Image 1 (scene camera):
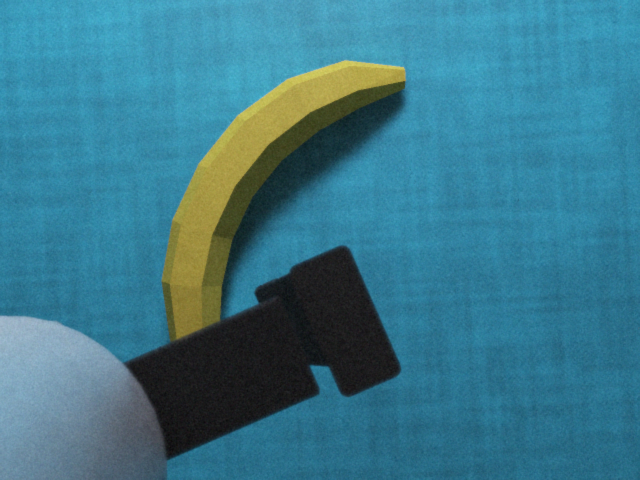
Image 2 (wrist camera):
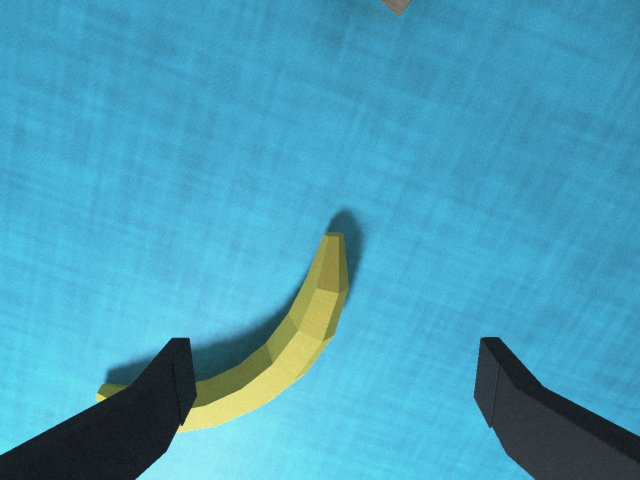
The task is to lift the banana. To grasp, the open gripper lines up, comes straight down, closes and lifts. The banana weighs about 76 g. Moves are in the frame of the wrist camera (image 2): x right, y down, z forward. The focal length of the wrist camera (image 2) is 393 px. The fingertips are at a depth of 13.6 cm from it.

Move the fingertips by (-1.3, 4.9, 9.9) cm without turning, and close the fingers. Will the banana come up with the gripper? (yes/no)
no
